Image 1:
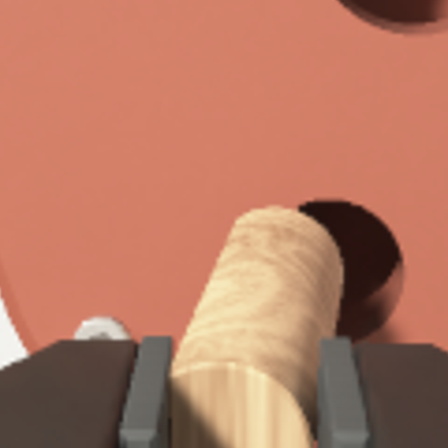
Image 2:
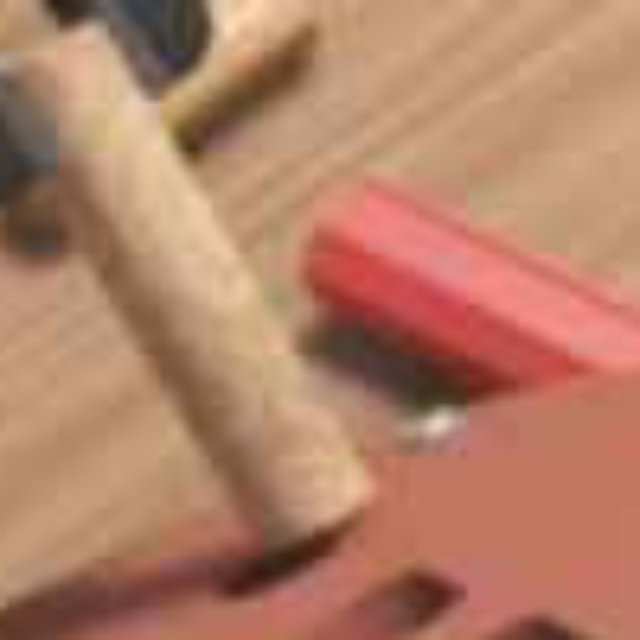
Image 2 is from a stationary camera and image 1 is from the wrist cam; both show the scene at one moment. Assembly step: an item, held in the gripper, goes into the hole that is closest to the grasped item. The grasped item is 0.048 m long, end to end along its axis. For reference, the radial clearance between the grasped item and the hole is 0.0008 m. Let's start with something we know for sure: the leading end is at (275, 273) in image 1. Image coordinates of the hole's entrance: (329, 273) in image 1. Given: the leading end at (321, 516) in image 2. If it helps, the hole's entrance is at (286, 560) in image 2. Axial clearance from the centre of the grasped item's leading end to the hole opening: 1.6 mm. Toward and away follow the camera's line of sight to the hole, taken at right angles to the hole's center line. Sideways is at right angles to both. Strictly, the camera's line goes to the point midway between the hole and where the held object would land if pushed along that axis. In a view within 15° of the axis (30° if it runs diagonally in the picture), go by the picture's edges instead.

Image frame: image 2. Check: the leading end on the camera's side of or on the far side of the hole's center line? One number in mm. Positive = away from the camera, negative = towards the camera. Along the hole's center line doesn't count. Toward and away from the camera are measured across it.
1.6
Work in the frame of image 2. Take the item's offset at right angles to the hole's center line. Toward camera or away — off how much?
1.6 mm away from the camera.
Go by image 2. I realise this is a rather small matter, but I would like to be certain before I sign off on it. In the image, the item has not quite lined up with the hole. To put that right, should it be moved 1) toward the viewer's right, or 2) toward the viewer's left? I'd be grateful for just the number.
2
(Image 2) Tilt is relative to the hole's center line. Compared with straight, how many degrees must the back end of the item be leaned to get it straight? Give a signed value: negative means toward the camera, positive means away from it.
-4°
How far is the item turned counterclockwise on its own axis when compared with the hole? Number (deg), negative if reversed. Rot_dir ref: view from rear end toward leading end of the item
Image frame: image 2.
13
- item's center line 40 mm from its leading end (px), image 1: (231, 411)
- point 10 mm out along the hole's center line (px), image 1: (325, 294)
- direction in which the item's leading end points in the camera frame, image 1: [0.09, -0.21, 0.97]
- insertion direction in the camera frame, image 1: [0.06, -0.14, 0.99]
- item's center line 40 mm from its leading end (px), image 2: (92, 128)
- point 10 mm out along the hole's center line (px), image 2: (230, 466)
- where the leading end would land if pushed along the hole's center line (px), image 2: (330, 531)
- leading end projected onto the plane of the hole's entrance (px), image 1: (276, 269)
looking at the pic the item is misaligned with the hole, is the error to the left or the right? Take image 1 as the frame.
to the left
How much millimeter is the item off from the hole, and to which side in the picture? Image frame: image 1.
5.0 mm to the left
